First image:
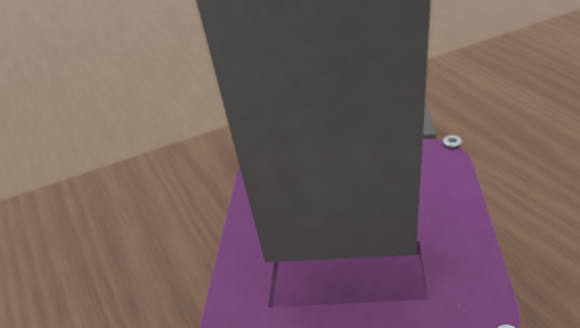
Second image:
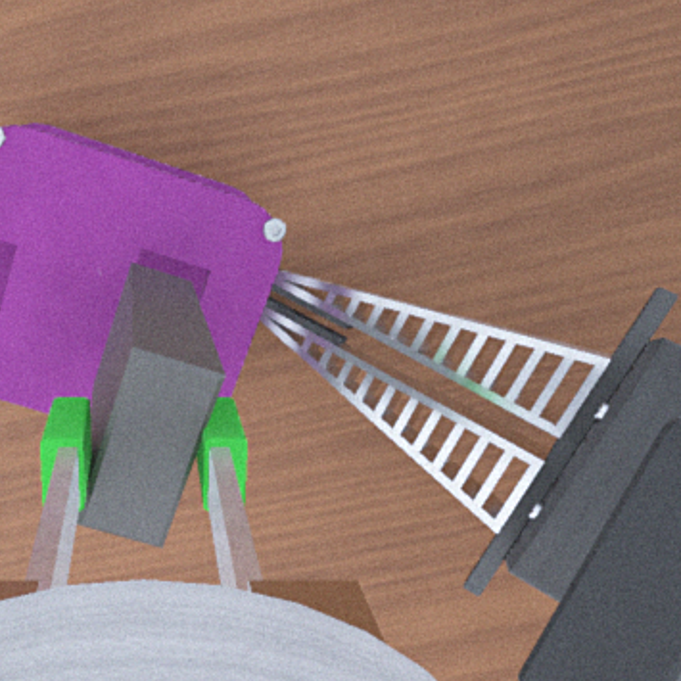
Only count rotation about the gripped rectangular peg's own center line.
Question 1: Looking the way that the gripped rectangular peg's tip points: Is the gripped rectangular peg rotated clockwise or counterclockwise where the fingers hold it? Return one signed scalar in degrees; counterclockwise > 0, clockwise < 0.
-17.7
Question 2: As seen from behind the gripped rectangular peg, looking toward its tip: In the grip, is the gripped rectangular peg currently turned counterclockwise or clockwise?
clockwise
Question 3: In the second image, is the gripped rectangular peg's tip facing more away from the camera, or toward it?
away
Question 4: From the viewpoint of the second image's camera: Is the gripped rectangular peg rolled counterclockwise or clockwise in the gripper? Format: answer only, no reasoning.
clockwise
